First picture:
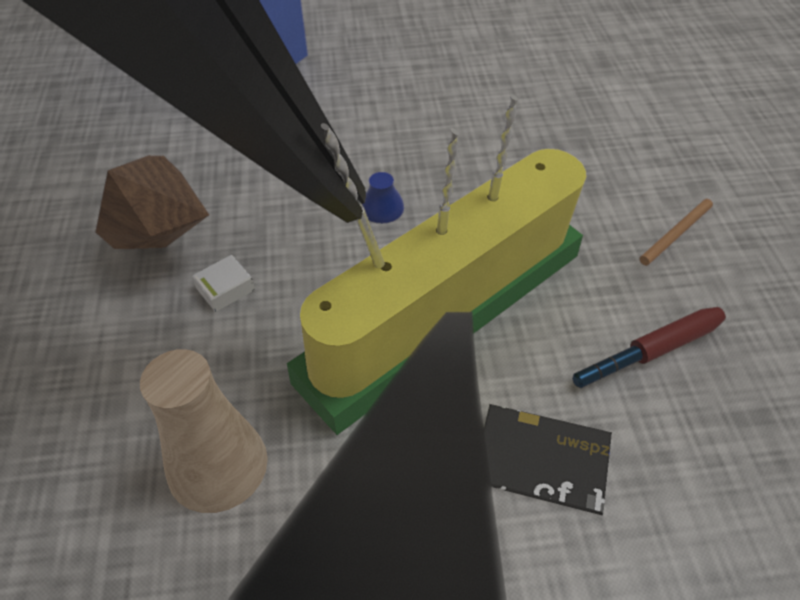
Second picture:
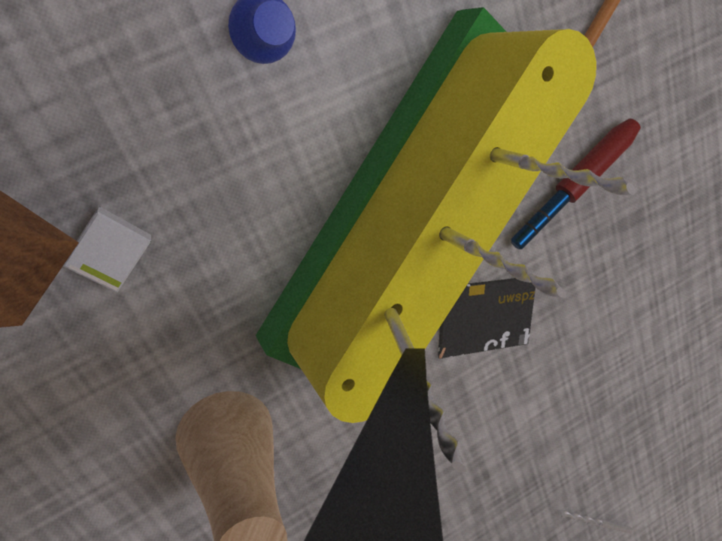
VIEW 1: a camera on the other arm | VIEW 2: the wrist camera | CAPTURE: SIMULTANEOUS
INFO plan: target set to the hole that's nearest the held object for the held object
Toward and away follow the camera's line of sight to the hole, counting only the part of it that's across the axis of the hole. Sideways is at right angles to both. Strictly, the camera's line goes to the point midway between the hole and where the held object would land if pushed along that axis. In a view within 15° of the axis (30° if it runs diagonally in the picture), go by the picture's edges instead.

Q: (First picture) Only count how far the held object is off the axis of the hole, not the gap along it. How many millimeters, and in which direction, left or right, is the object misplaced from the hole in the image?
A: 2.2 mm, left
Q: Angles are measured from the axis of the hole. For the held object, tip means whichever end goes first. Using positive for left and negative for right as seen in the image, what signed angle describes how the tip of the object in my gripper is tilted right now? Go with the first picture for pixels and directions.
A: -15°
